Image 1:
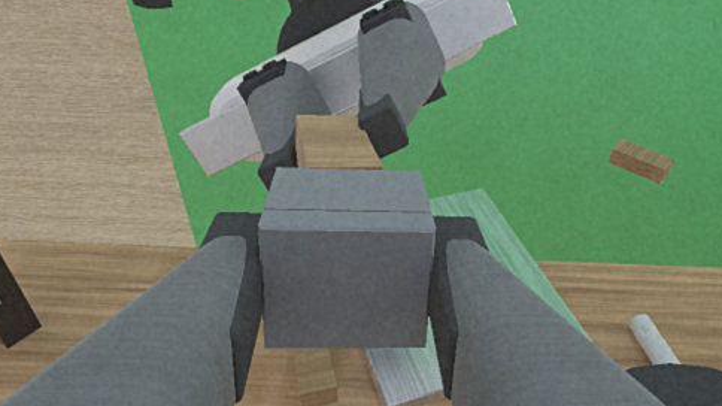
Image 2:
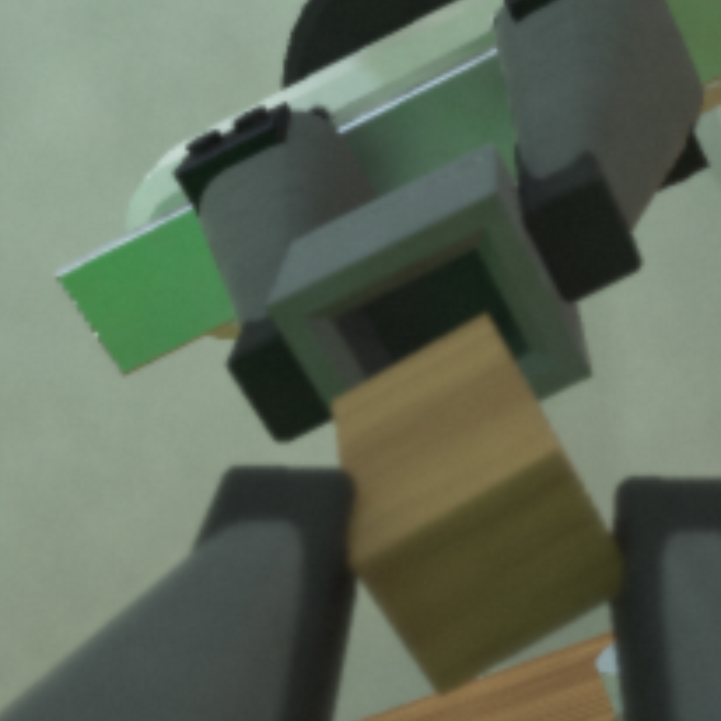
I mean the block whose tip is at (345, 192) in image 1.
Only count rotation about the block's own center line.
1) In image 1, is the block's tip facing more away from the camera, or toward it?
Toward
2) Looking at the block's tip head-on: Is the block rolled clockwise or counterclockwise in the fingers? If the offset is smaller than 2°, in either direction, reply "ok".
Clockwise
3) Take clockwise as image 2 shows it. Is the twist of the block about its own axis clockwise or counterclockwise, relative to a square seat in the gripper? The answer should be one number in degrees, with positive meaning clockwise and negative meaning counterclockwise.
-31
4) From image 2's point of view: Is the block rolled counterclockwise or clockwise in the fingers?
Counterclockwise
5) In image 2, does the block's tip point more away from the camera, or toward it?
Away
